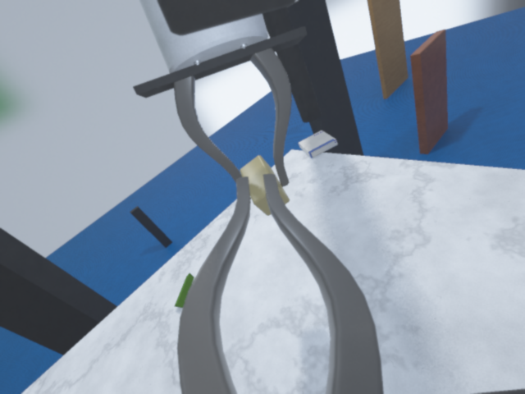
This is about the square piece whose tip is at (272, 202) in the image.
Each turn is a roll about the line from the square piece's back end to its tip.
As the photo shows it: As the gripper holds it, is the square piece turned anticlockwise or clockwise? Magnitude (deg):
Anticlockwise, 21 deg

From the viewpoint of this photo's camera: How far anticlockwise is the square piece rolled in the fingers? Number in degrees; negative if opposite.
21

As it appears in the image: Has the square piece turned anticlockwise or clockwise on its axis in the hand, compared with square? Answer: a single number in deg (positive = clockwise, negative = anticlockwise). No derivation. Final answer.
-21
